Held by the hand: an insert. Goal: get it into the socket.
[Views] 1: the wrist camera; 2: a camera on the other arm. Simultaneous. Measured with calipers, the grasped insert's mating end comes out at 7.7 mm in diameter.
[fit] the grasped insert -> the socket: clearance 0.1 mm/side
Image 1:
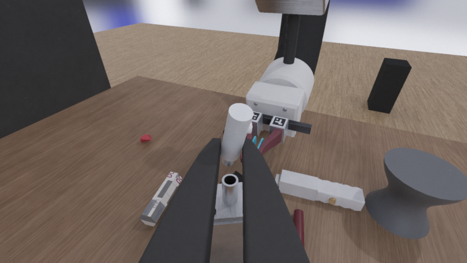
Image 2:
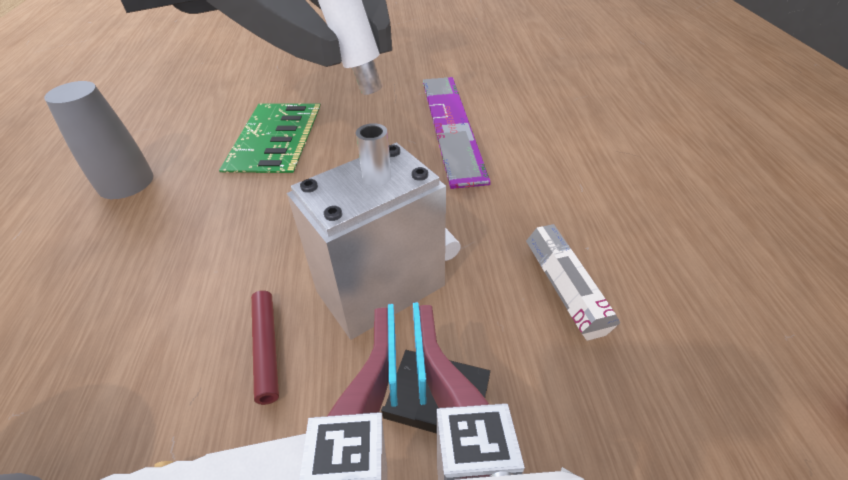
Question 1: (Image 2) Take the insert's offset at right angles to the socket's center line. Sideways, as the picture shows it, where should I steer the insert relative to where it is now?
Further left
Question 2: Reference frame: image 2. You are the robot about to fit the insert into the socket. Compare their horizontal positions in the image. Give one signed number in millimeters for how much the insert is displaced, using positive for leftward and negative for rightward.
-2 mm
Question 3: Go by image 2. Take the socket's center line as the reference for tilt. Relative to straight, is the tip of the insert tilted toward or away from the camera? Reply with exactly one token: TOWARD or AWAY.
TOWARD
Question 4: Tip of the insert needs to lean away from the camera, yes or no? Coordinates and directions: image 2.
Yes
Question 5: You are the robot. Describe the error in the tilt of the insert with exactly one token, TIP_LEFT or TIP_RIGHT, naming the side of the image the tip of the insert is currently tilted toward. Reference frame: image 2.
TIP_RIGHT
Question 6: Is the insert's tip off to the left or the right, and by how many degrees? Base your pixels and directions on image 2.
The right, 14°
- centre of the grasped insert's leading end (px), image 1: (227, 161)
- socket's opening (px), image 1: (230, 179)
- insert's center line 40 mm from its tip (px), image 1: (238, 121)
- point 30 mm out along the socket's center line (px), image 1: (230, 146)
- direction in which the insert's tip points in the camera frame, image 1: [-0.16, 0.64, 0.76]
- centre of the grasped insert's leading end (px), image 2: (372, 90)
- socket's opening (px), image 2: (371, 131)
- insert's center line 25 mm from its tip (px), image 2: (344, 12)
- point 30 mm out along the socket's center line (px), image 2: (361, 49)
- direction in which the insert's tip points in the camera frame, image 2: [0.28, 0.77, 0.57]
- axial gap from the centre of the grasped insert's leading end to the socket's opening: 16 mm
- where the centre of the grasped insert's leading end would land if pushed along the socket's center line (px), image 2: (376, 132)
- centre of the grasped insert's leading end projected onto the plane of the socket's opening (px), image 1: (227, 178)
